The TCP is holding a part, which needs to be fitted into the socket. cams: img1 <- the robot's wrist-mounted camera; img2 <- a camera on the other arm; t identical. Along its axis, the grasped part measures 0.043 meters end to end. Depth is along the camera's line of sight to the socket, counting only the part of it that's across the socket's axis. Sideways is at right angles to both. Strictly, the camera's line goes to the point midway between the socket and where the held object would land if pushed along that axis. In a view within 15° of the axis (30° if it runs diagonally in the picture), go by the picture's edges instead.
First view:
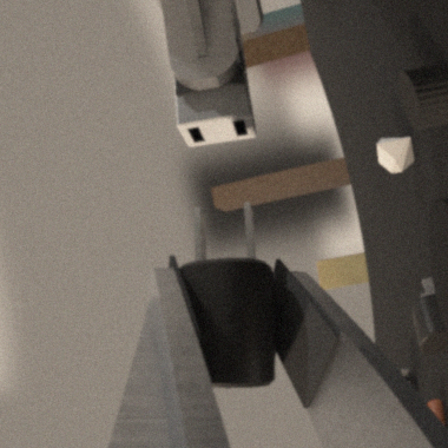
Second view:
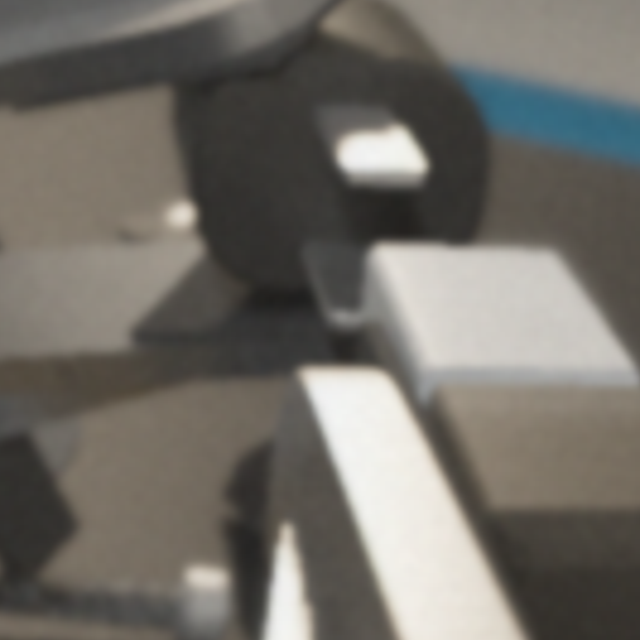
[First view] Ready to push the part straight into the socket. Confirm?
Yes. It's lined up and straight, so guide it straight in.
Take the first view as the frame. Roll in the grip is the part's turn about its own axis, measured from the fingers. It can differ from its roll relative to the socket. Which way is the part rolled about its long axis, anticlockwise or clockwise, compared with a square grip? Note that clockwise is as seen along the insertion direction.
anticlockwise
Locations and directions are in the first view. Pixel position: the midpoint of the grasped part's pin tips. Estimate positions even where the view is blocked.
(223, 209)
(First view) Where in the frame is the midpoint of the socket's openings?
(218, 131)
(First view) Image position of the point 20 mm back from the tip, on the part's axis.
(227, 286)
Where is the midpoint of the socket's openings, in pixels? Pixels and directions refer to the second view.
(445, 391)
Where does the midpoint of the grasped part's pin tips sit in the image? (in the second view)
(377, 252)
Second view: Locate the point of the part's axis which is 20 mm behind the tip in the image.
(337, 166)
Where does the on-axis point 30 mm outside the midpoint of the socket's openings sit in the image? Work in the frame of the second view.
(367, 225)
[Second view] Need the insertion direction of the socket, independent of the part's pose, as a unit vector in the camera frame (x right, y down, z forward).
[-0.03, 0.45, -0.89]
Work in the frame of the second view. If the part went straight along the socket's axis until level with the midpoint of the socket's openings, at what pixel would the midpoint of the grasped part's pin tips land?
(440, 387)
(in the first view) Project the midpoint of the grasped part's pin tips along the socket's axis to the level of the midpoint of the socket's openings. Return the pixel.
(217, 131)
